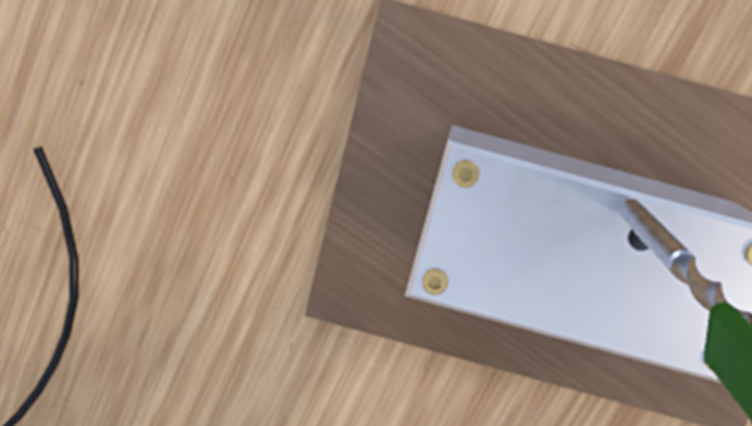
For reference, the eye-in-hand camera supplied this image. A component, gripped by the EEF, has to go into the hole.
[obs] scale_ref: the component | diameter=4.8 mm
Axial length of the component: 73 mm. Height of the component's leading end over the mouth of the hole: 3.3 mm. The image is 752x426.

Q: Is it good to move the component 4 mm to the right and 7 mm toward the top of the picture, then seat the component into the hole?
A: Not yet. That move goes the wrong way. Swing the component's tail end 6.0° to the left and 6.8° toward the top of the picture, pivoting on its leading end. Shift the component 4 mm to the right and 7 mm toward the bottom of the picture. Then slide it straight in.
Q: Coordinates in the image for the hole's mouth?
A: (642, 237)
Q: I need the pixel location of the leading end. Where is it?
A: (630, 209)
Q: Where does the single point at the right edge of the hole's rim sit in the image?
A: (656, 237)
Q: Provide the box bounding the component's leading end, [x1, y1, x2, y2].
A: [620, 200, 639, 218]
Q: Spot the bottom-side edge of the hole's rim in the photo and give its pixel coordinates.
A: (640, 251)
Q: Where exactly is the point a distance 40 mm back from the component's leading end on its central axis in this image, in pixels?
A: (697, 279)
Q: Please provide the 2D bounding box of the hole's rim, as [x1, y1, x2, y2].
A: [627, 224, 656, 251]
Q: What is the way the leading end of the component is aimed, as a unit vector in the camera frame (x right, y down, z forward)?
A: [-0.02, -0.39, 0.92]
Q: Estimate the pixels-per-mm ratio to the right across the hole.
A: 4.8
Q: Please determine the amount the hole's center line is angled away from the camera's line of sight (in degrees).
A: 15.9°
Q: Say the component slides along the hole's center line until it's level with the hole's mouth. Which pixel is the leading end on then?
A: (627, 206)
